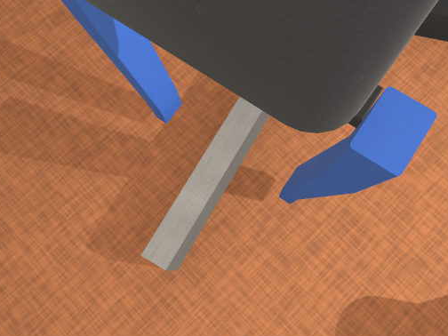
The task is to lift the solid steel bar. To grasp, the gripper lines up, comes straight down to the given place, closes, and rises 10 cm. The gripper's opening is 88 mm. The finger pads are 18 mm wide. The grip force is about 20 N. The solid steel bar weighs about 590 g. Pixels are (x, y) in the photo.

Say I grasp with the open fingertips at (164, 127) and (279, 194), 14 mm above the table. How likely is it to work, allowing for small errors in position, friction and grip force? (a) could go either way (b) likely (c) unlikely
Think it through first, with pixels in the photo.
Way in: clear.
The fingers overlap it by 18 mm from their tips.
Width at the pads: 16 mm
Once gripped, the pads press on it head-on.
Weight: about 590 g
Center of mass: (221, 163), 2 mm horizontally from the middle of where it's gripped
The pads can hold that.
Answer: b
